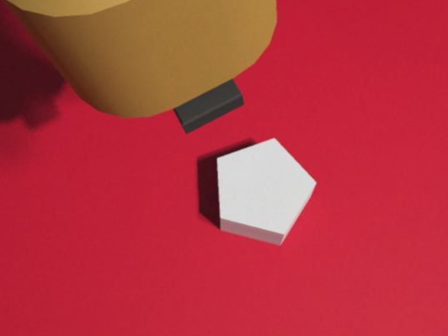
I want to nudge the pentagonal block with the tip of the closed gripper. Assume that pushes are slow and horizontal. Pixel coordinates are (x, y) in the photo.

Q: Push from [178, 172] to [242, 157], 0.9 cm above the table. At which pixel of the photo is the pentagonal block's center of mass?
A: [261, 192]

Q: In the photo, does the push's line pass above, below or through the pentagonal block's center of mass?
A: Above it

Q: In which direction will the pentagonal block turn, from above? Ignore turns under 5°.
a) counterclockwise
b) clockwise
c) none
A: b
